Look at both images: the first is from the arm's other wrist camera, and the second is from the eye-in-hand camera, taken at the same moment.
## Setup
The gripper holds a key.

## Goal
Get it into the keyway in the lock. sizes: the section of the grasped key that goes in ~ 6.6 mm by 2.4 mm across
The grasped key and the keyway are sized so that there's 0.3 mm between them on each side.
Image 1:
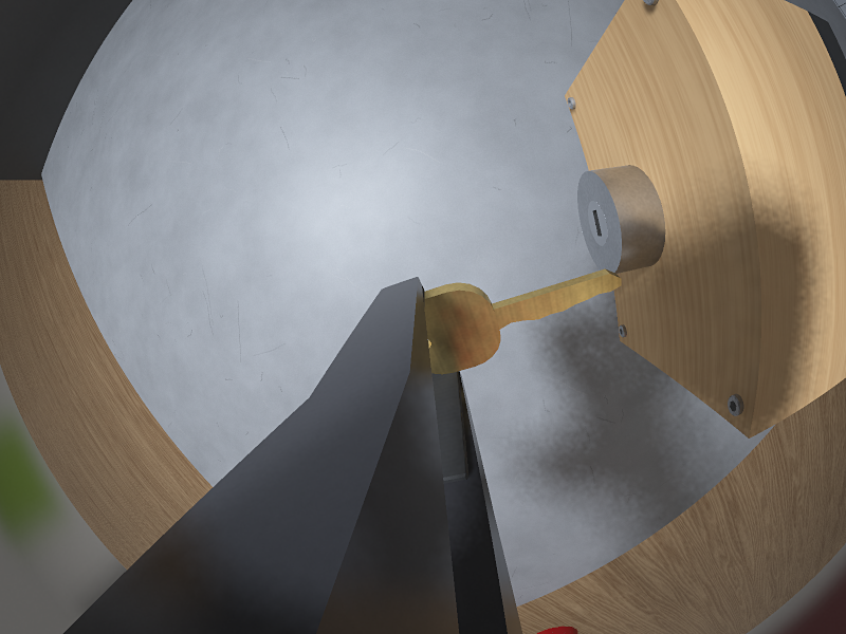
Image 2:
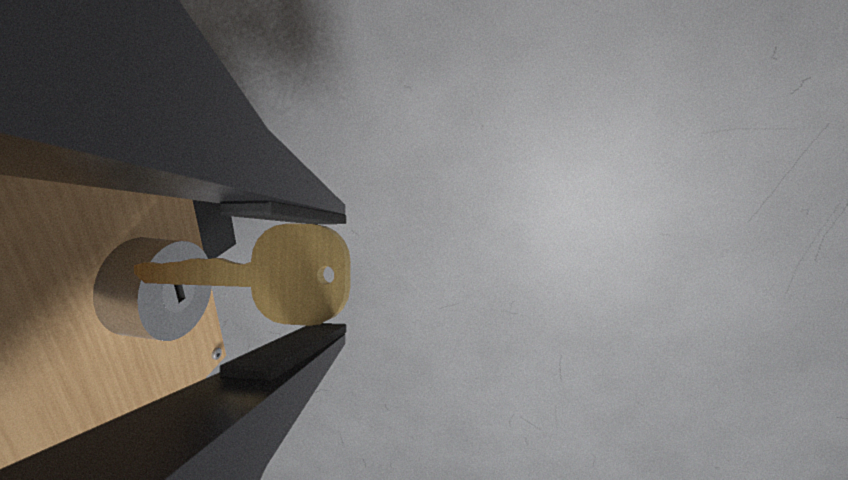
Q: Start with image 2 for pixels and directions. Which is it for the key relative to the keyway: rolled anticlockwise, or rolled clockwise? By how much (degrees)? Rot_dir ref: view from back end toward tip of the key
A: clockwise, 23 degrees
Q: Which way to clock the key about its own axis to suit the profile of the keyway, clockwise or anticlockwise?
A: anticlockwise
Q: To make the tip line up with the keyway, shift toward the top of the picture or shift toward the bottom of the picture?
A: down
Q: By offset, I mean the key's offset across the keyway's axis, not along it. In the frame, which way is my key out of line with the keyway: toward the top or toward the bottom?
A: top
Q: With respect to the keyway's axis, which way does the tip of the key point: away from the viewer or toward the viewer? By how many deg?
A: away, 2 degrees
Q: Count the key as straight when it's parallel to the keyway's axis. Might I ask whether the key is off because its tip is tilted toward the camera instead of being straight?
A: No
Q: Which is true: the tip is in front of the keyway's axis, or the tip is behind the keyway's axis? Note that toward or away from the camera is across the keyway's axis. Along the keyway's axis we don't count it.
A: in front
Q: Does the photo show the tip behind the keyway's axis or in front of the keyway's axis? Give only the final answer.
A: in front
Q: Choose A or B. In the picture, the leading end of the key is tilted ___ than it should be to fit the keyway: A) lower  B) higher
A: A
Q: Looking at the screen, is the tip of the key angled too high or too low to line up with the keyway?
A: Too low
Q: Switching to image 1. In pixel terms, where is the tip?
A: [618, 279]
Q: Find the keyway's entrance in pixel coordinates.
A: [597, 223]
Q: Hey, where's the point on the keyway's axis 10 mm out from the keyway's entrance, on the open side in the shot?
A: [564, 229]
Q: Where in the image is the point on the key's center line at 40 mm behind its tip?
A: [461, 328]
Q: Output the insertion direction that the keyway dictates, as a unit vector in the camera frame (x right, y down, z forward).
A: [0.96, -0.22, -0.18]
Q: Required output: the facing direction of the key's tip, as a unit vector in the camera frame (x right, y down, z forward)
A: [0.94, -0.29, -0.19]
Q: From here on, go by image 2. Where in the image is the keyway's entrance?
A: [179, 290]
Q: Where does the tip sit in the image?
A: [138, 268]
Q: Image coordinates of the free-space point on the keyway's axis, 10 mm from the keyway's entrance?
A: [210, 294]
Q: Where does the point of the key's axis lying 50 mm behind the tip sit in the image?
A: [330, 274]
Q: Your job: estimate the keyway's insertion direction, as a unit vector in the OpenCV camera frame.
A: [-0.99, -0.09, 0.15]
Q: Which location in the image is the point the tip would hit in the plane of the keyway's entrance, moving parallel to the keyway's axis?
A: [130, 268]
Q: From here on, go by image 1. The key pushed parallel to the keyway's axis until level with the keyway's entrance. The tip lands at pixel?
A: [626, 277]
